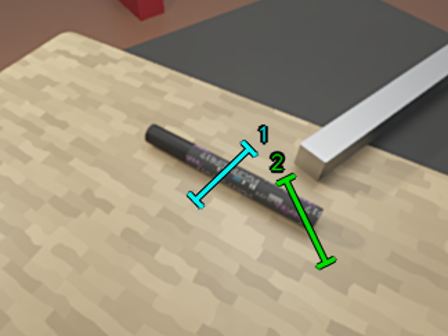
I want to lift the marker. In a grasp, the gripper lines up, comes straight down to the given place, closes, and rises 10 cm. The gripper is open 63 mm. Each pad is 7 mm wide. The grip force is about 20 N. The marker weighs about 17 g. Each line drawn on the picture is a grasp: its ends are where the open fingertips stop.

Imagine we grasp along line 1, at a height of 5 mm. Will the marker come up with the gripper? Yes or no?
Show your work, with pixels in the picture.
Open fingertips: [195, 200] and [249, 148]
Way in: clear.
The fingers overlap it by 11 mm from their tips.
Width at the pads: 16 mm
Once gripped, the pads press on it about 5° from head-on.
Weight: about 17 g
Center of mass: [225, 171], 1 mm horizontally from the middle of where it's gripped
The pads can hold that.
Answer: Yes
